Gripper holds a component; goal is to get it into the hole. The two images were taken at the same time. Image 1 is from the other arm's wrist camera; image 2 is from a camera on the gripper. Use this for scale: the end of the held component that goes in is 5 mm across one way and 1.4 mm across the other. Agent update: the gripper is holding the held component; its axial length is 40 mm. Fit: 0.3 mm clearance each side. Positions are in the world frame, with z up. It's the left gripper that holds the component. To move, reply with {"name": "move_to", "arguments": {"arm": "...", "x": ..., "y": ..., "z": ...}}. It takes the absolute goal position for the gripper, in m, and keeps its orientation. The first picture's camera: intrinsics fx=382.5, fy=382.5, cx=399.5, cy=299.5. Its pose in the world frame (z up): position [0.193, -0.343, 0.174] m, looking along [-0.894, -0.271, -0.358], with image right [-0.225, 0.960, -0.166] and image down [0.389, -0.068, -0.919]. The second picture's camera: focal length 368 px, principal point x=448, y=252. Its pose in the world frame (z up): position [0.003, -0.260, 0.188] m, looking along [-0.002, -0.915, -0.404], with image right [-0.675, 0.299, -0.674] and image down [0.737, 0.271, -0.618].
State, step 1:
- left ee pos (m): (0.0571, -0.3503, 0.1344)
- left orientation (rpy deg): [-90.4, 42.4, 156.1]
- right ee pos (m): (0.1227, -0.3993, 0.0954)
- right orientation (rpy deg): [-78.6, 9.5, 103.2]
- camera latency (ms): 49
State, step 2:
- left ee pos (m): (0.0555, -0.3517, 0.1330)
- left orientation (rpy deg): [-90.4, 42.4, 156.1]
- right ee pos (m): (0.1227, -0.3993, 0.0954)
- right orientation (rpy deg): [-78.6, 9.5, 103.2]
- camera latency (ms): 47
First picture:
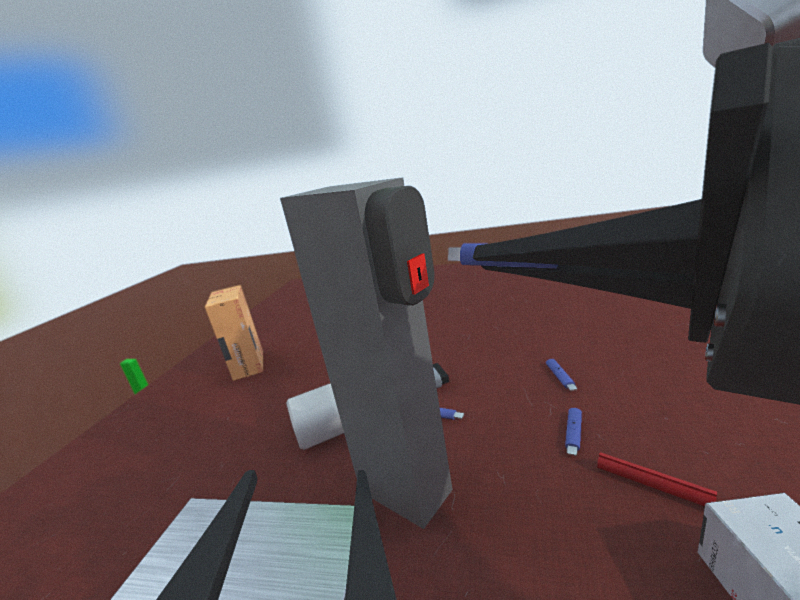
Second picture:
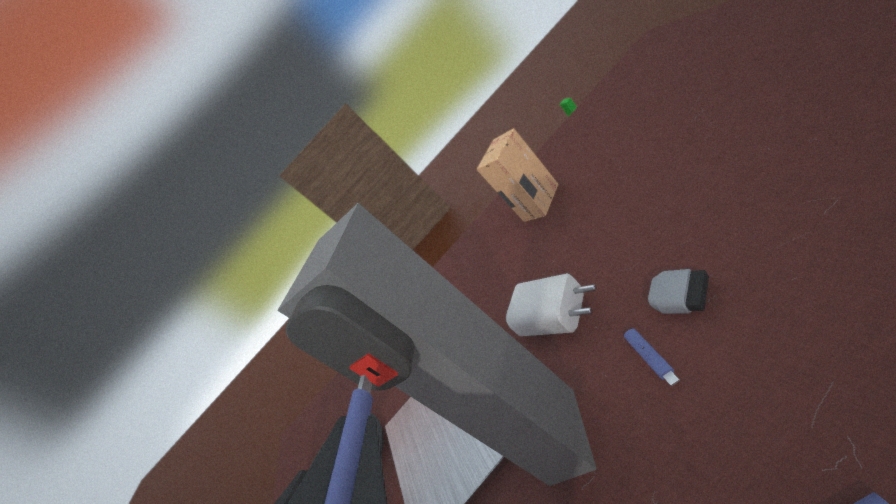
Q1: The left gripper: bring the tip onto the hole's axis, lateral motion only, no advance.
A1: {"name": "move_to", "arguments": {"arm": "left", "x": 0.0619, "y": -0.3548, "z": 0.1266}}
